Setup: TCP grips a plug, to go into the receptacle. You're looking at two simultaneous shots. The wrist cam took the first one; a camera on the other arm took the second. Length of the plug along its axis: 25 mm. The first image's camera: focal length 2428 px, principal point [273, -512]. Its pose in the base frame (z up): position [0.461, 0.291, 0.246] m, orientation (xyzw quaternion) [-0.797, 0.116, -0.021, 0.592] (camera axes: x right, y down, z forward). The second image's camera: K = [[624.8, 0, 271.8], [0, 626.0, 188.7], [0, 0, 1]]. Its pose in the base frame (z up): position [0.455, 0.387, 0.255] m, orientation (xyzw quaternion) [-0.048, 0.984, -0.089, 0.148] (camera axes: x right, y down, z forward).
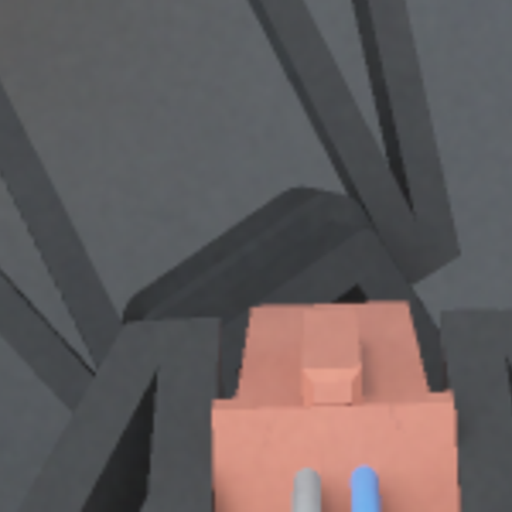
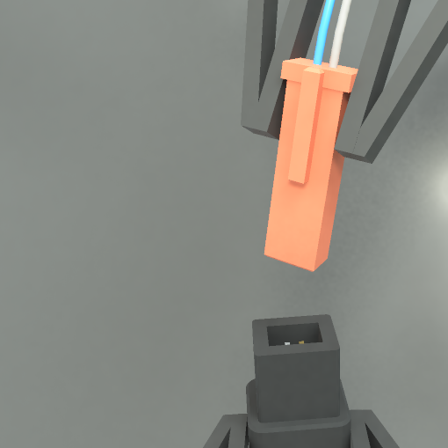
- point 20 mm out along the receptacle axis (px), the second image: [289, 200]
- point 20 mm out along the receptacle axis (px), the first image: [394, 416]
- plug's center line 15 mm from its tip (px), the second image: [312, 147]
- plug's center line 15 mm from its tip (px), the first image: [333, 423]
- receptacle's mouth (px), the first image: [324, 369]
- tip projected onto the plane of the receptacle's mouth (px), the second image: [298, 343]
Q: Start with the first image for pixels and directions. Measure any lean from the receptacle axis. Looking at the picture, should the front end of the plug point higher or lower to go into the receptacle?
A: lower
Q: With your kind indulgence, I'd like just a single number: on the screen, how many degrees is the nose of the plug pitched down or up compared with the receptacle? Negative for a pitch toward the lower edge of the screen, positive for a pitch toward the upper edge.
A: +4.5°
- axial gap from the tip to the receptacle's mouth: 12.9 mm
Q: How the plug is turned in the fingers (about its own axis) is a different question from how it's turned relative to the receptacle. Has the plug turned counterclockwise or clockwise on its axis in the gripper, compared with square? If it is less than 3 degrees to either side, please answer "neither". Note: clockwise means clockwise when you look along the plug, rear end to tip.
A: neither
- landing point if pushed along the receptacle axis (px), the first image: [292, 331]
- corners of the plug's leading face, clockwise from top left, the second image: [263, 256], [279, 244], [326, 260], [313, 273]
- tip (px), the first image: [331, 355]
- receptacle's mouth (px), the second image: [294, 334]
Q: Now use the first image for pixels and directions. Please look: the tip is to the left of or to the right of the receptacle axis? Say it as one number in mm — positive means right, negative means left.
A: -1.6
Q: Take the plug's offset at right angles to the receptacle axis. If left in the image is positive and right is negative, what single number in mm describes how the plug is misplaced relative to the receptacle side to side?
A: +1.6 mm
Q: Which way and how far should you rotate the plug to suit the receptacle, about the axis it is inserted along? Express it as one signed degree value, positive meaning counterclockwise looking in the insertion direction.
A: +31.0°
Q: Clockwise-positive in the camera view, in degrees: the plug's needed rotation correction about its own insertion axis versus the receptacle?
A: -31.0°
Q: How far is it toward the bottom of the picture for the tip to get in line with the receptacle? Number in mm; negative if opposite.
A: +1.8
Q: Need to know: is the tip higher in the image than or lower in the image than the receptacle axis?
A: higher
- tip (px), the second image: [295, 258]
